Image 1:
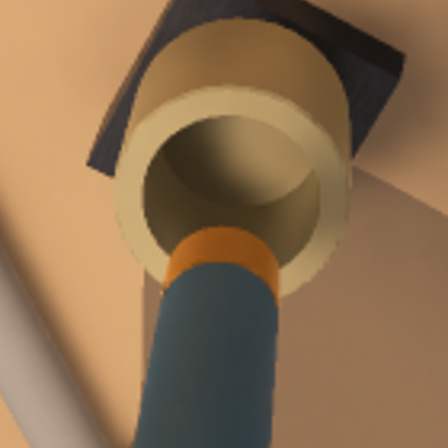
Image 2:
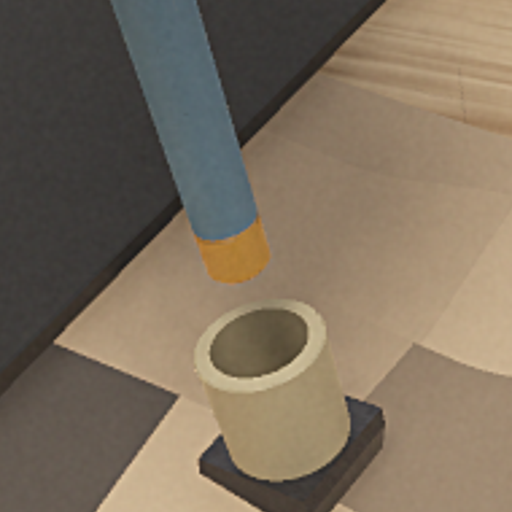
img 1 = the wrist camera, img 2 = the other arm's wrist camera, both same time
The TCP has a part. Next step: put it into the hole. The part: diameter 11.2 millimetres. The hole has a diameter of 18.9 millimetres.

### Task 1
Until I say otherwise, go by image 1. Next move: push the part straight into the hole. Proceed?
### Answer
Yes. It's lined up and straight, so guide it straight in.
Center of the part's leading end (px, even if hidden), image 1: (223, 275)
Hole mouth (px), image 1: (231, 200)
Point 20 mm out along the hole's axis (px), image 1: (221, 277)
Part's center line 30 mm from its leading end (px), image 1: (206, 419)
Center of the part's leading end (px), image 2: (240, 266)
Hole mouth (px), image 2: (258, 342)
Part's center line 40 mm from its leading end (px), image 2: (166, 38)
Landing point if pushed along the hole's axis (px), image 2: (264, 341)
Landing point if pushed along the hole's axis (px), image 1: (232, 209)
